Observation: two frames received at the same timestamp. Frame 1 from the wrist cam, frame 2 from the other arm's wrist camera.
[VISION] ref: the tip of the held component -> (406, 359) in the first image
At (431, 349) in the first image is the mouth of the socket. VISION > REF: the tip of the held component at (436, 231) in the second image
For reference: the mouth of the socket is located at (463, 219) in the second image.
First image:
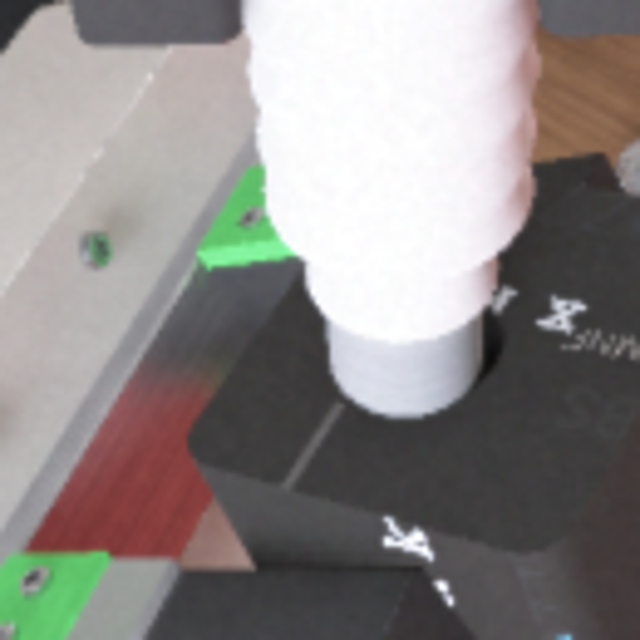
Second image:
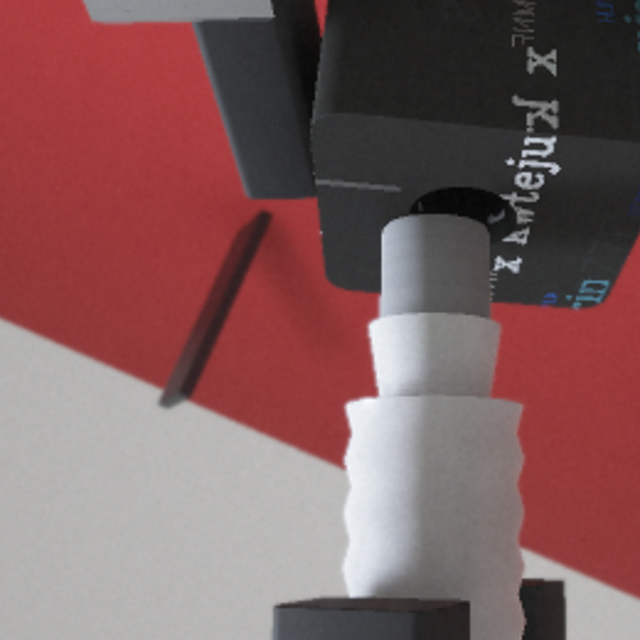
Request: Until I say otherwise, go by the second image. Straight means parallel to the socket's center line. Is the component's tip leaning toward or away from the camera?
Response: It's leaning toward the camera.

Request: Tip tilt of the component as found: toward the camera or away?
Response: As found, the tip is tilted 14° toward the camera.

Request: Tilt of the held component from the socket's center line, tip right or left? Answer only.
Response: Left
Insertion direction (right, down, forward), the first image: [0.24, 0.64, 0.73]
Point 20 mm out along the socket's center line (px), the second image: (458, 342)
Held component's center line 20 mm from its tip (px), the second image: (435, 367)
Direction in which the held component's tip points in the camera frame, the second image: [-0.01, -0.99, 0.16]
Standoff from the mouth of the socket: 3 mm
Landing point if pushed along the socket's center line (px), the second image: (437, 216)
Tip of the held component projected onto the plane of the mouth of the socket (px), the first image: (412, 375)

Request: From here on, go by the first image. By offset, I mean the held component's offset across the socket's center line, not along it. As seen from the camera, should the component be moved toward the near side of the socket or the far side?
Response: far

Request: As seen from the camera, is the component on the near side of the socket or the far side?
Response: near
